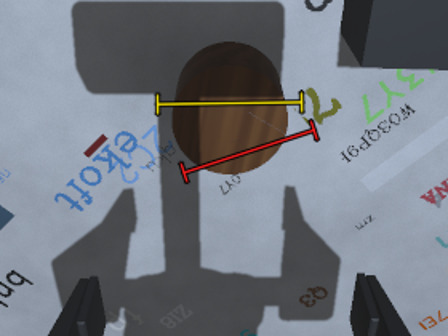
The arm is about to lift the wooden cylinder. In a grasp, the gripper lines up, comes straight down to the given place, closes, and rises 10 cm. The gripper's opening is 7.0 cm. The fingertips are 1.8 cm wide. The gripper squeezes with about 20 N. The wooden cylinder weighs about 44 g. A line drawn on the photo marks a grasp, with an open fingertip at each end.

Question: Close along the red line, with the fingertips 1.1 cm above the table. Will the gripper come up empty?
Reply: Yes
